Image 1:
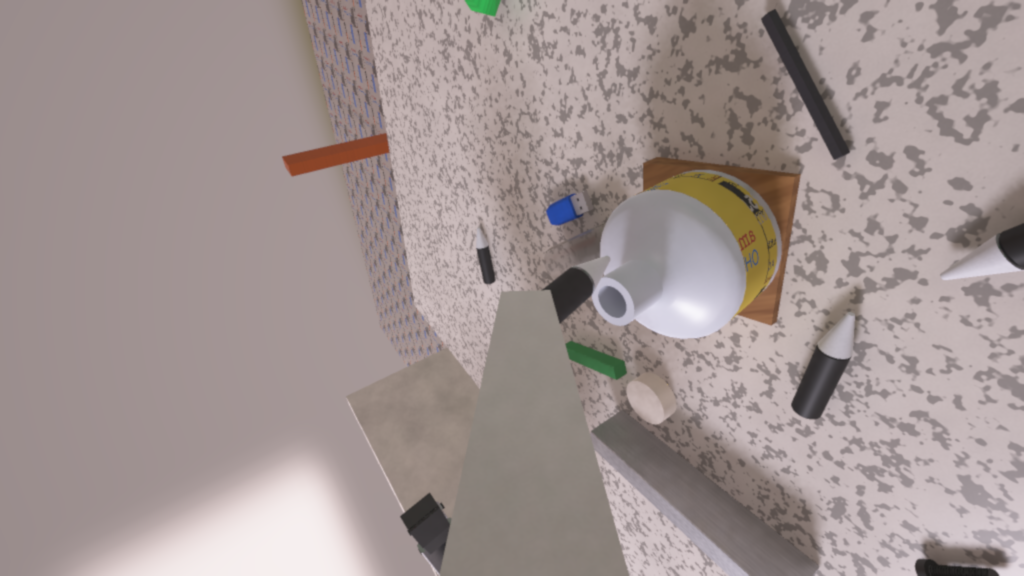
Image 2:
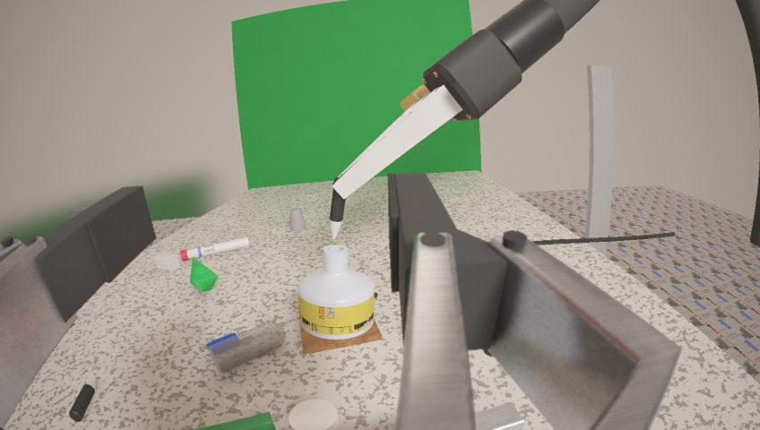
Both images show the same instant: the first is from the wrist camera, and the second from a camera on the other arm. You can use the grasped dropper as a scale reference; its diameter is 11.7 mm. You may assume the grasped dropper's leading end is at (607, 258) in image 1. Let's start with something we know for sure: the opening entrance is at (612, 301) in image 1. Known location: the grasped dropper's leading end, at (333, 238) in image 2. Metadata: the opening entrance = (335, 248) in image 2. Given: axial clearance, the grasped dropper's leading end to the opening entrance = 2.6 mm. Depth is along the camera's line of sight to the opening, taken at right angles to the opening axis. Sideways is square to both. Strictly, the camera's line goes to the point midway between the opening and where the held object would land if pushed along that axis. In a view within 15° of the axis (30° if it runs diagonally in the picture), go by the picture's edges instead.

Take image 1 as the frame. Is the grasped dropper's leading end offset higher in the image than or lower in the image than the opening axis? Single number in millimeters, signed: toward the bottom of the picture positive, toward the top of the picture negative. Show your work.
Tip at (607, 258), opening at (612, 301)
Gap along the axis ≈ 2.6 mm
Pushed straight in, it lands at (612, 256)
Its miss has a component of 38.9 px toward the top of the picture
Scale that way ≈ 2.74 px/mm
Offset = 38.9 / 2.74 = 14.2 mm
Answer: -14.2
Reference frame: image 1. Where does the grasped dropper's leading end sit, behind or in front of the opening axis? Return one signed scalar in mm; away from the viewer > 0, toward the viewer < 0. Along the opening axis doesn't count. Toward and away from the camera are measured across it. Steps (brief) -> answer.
Image 1: tip at (607, 258), opening at (612, 301)
Image 2: tip at (333, 238), opening at (335, 248)
Let g be the gap along the axis, d the offset away from image 1's camera, and s the offset downward in image 1
s ≈ -14.2 mm
In image 1 it looks -7.4 mm out along the axis: 0.75 g + 0.67 d + 0.04 s = -7.4
In image 2 it looks 8.8 mm out along the axis: 0.94 g - 0.24 d - 0.22 s = 8.8
Solving: g = 2.7 mm, d = -13.2 mm
Answer: -13.2
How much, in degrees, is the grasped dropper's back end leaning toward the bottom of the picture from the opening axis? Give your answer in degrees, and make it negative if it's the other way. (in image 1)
7
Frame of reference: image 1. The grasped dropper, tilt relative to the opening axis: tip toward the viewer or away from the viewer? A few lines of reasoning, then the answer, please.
Tip at (607, 258)
30 mm back along its center line: (556, 301)
If it were straight, that would be at (547, 293)
The difference has a component of 2.3 px toward the viewer
At about 1.86 px/mm, that's 2.3 / 1.86 = 1.2 mm
Its back end leans asin(1.2 / 30) = 2° that way, so its tip points away from the viewer
Answer: Away
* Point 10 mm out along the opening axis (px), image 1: (594, 313)
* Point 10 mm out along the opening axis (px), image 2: (335, 237)
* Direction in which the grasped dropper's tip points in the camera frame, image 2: [-0.15, 0.94, 0.29]
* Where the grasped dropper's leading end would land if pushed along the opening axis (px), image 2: (333, 241)
